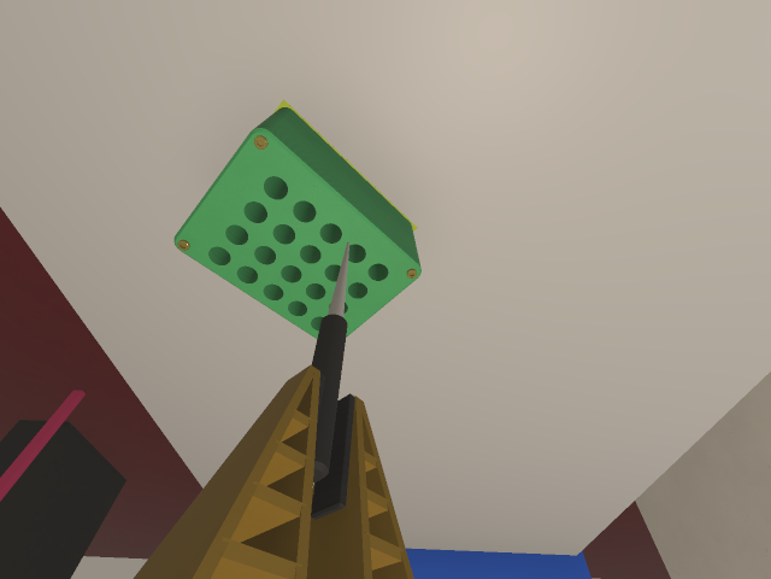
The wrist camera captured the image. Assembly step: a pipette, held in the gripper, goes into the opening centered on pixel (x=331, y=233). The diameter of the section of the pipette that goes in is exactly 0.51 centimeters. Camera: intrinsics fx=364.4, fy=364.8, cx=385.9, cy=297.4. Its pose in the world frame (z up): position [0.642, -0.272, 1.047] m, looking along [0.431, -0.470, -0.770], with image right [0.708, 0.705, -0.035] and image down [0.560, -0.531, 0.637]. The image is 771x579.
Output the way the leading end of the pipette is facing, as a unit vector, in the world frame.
[0.01, -0.06, -1.00]
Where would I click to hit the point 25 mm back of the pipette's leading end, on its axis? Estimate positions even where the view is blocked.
[342, 276]
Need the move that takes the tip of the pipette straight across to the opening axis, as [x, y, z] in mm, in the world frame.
[-1.5, -12.9, 1.3]
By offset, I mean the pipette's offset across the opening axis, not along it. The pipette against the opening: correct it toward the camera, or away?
away
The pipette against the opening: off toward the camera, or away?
toward the camera
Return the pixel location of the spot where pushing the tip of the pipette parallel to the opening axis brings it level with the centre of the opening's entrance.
[351, 217]
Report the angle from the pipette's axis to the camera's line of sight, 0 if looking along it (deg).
29
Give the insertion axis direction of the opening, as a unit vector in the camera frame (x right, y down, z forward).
[-0.03, -0.58, 0.81]
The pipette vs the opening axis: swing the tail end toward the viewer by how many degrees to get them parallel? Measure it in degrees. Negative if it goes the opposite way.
2
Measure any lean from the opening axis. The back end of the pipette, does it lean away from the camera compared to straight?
Yes
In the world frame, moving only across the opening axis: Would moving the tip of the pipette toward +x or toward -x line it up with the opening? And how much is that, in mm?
1.5 mm -x
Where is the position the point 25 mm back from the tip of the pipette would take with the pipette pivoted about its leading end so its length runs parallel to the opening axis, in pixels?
[345, 275]
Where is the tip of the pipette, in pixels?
[348, 242]
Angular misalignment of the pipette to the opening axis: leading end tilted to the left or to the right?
right
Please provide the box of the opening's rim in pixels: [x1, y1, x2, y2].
[320, 223, 341, 243]
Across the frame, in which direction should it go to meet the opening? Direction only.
left
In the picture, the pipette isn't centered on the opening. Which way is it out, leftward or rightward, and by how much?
Rightward, 8.2 mm
